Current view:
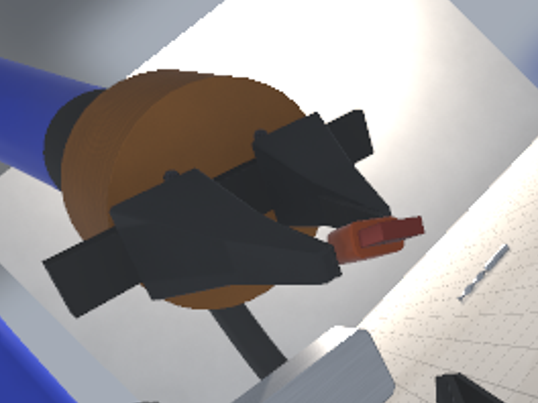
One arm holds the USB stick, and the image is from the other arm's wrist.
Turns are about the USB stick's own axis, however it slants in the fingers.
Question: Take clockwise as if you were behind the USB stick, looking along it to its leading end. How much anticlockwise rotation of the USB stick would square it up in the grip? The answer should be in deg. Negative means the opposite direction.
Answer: -21
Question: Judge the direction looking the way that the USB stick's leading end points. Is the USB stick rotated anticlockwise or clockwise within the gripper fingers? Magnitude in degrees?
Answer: 21 degrees anticlockwise
